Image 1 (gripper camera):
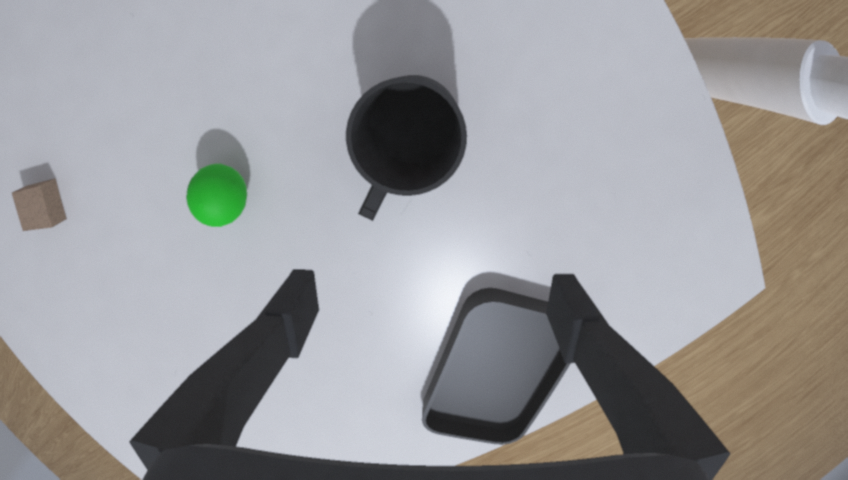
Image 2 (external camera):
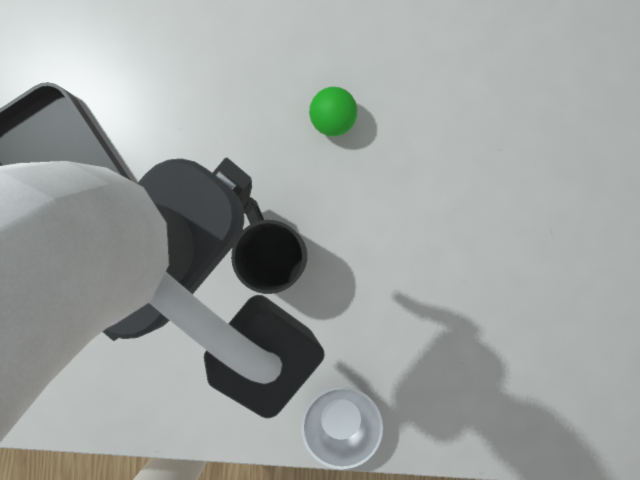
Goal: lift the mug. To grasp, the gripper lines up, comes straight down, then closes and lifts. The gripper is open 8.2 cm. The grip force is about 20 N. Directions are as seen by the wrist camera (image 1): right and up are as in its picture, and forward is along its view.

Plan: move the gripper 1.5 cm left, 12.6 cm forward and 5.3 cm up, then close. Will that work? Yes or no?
No
